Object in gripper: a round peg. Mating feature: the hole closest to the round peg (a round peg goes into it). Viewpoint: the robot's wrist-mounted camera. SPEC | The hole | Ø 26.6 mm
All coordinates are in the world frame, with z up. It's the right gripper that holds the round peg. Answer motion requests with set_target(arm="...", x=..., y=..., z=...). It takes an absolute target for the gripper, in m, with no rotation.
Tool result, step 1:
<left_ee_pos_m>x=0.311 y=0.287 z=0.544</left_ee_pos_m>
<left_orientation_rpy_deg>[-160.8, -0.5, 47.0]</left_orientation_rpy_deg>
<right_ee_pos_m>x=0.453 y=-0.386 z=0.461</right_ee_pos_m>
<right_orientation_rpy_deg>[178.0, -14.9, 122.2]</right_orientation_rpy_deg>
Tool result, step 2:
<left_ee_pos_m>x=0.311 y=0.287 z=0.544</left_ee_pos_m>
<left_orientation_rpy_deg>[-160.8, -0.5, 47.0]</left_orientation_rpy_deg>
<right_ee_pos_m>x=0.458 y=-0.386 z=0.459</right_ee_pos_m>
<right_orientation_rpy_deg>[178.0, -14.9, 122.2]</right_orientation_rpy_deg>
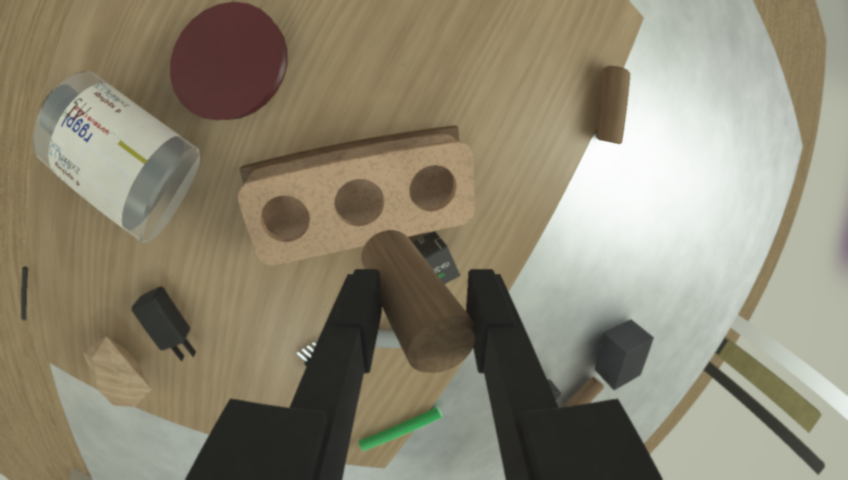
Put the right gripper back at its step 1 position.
set_target(arm="right", x=0.453, y=-0.386, z=0.461)
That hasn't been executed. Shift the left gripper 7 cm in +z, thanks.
set_target(arm="left", x=0.311, y=0.287, z=0.614)
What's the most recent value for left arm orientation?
[-160.8, -0.5, 47.0]
